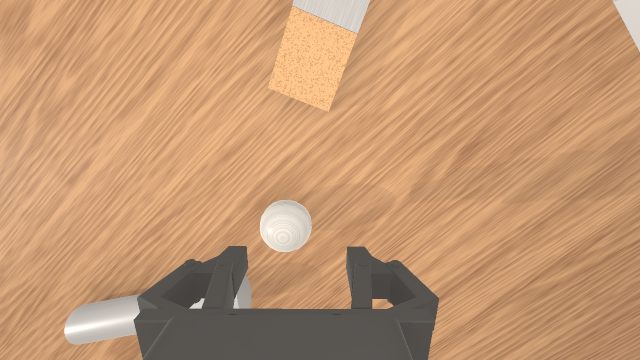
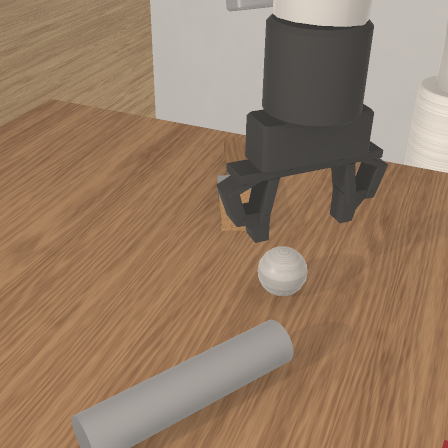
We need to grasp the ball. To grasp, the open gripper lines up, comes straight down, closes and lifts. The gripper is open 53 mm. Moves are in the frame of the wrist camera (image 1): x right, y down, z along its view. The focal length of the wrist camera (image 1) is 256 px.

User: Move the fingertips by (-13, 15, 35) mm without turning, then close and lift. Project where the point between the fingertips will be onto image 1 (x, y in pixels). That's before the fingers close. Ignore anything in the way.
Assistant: (282, 264)

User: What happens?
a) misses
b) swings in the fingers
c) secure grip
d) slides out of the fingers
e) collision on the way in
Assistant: a
